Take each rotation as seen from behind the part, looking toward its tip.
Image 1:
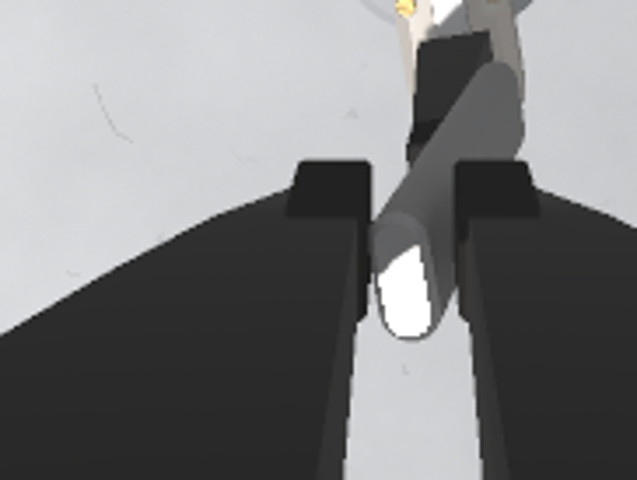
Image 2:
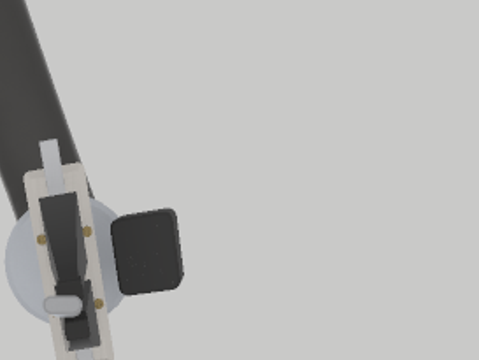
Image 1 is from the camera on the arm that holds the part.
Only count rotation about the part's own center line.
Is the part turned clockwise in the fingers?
no
